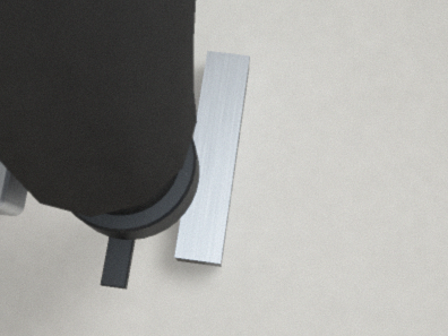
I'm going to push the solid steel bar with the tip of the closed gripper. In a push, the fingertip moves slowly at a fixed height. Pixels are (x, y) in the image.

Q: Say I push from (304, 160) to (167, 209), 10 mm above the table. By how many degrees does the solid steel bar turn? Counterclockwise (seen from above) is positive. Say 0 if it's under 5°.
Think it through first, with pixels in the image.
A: In the image, it goes mostly left.
The center of mass is at (214, 157).
The push's line passes below the center of mass.
Pushing left, below the center of mass, turns it clockwise.
Answer: -31
